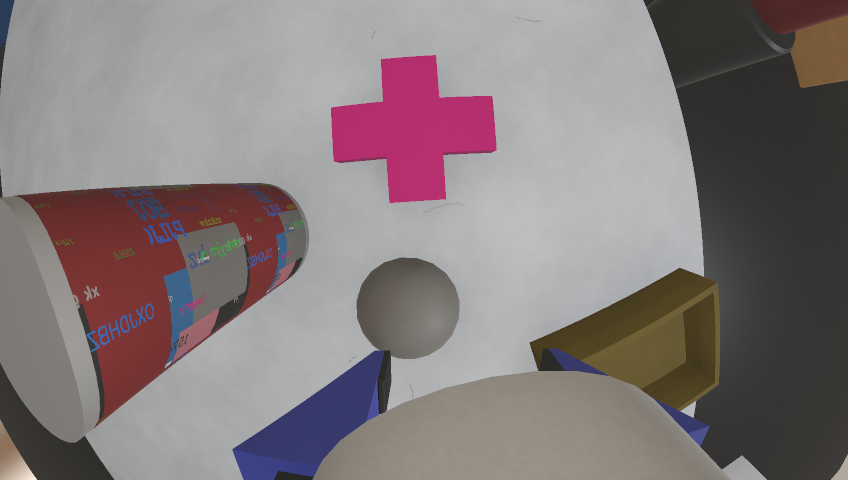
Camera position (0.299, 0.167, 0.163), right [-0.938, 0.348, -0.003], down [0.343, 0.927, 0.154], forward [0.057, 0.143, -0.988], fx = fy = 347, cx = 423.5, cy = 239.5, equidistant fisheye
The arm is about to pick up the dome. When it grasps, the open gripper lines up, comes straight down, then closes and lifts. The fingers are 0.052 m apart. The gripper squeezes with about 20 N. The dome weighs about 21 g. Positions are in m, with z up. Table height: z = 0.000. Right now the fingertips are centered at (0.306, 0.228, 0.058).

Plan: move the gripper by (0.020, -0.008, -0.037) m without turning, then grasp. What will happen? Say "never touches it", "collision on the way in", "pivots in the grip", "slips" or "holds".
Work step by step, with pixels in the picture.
Open fingertips: (349, 322) and (466, 324)
Their height above the table: 0.021 m
Way in: clear.
The fingers overlap it by 0.005 m from their tips.
They meet a corner or a slope.
That's too steep for friction to hold.
Answer: slips

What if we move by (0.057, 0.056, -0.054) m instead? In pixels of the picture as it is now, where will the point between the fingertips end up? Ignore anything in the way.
(390, 426)

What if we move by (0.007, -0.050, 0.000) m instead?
(394, 238)

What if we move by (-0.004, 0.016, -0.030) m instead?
(480, 359)

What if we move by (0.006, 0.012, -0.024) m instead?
(455, 367)

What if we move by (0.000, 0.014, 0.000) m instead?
(478, 396)

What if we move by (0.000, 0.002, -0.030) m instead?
(460, 335)
